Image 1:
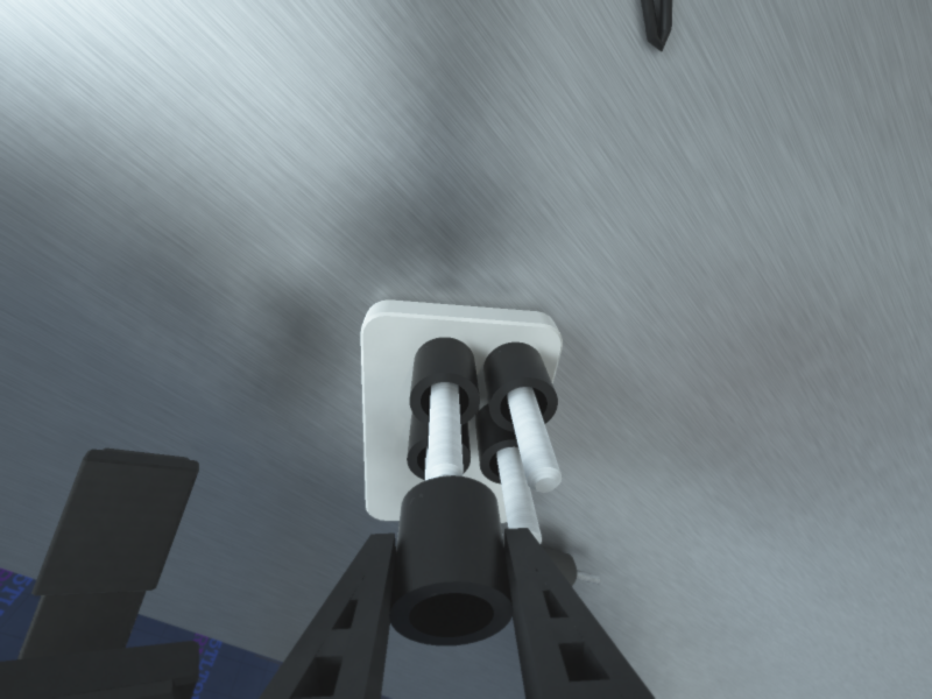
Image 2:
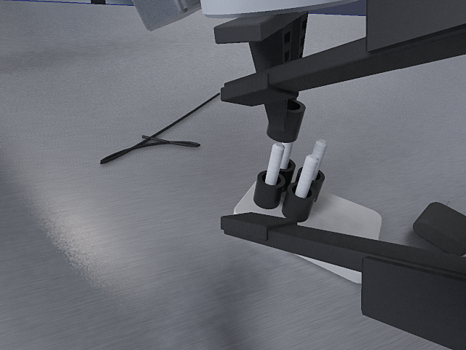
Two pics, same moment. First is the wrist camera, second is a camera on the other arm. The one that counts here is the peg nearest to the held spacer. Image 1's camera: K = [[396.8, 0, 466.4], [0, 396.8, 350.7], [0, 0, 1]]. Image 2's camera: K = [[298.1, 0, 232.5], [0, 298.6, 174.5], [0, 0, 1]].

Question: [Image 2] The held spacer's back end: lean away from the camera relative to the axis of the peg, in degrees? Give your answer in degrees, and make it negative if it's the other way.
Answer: 0
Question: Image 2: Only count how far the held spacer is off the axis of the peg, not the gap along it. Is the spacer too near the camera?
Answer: No
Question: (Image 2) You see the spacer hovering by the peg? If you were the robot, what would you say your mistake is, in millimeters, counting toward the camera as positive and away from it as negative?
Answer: -1 mm
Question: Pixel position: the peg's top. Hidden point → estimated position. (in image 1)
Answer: (445, 481)
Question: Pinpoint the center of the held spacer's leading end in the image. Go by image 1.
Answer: (449, 508)
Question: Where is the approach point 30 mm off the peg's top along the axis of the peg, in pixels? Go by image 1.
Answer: (446, 634)
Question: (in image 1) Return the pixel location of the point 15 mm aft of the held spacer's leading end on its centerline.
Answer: (451, 581)
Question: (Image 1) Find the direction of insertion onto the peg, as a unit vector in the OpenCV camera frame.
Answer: [-0.05, -0.51, 0.86]
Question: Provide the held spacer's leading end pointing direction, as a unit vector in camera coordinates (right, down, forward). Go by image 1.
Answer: [-0.05, -0.51, 0.86]
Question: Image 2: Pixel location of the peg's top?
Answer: (279, 144)
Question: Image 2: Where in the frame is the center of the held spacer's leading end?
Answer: (281, 134)
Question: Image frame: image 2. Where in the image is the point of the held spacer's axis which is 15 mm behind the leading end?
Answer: (286, 113)
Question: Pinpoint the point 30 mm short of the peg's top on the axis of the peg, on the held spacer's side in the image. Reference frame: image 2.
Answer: (289, 101)
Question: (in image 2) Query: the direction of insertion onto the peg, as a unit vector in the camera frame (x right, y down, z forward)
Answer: [-0.10, 0.79, 0.61]
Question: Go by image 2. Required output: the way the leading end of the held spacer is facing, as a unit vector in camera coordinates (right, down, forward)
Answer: [-0.11, 0.78, 0.61]
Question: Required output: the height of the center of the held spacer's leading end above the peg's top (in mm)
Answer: 7
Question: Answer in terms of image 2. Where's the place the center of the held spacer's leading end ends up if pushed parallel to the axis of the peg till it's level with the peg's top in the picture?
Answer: (279, 143)
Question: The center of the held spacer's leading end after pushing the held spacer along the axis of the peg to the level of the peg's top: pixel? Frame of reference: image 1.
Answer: (449, 481)
